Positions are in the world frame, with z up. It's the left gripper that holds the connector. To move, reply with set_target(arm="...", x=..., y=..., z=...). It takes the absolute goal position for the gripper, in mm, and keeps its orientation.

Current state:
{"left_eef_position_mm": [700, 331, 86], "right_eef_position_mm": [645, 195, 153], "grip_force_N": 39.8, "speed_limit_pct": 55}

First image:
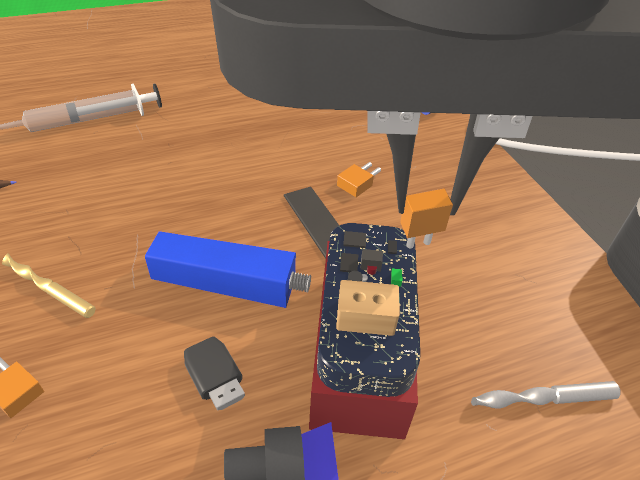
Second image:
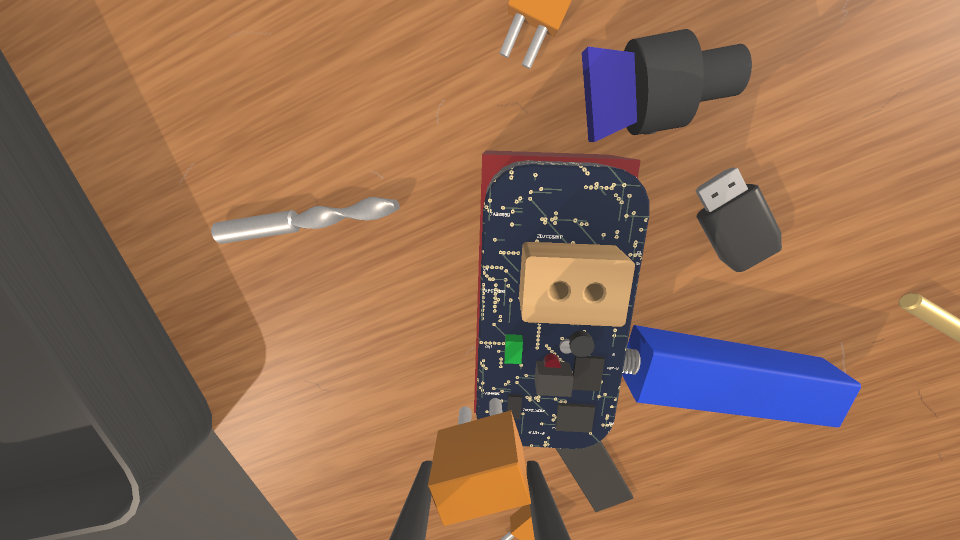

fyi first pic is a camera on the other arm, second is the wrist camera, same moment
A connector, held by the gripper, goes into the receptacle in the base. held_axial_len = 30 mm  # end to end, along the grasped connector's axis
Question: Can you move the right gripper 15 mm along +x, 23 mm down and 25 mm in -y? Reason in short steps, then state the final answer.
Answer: Now at [645, 195, 153]
Move by [15, -25, -23]
x: 645 + 15 = 660
y: 195 - 25 = 170
z: 153 - 23 = 130
=> set_target(arm="right", x=660, y=170, z=130)
